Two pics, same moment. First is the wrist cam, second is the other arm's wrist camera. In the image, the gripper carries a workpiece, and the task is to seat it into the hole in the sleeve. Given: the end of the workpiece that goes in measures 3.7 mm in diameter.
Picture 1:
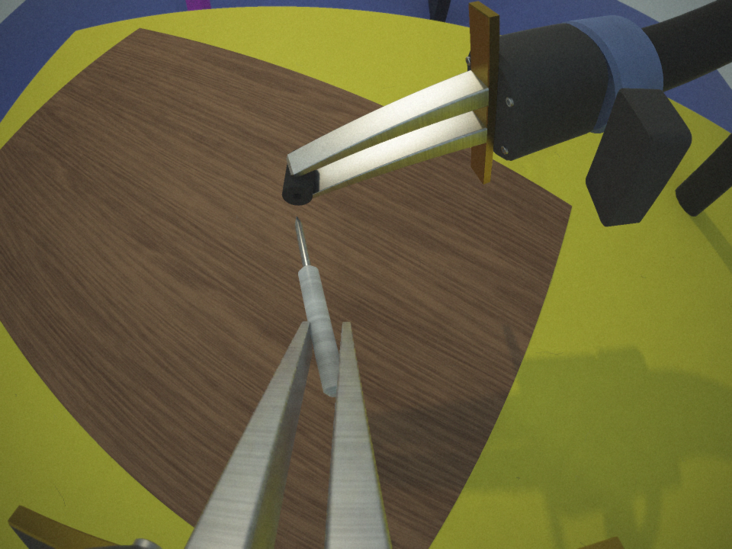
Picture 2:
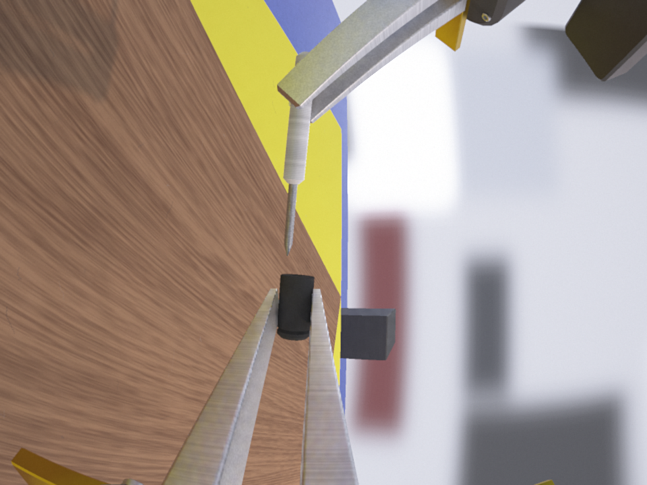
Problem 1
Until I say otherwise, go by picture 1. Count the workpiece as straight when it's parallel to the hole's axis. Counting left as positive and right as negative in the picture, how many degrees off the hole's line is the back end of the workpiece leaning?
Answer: -13°
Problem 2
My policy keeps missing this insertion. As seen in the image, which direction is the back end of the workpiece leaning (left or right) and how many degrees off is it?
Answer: Right, 13 degrees
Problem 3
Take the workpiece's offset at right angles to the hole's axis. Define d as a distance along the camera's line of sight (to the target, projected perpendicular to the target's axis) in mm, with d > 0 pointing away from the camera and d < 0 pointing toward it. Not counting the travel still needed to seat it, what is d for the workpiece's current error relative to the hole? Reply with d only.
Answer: 5.3
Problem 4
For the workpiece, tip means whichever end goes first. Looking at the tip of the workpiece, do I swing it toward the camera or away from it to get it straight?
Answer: Toward
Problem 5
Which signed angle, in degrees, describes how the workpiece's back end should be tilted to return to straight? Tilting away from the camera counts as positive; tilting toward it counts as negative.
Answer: +8°
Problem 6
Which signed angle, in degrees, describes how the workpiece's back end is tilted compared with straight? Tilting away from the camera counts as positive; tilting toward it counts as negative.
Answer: -8°
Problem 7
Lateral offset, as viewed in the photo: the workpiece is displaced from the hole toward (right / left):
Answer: Right
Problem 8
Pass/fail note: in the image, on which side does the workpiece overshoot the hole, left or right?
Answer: Right
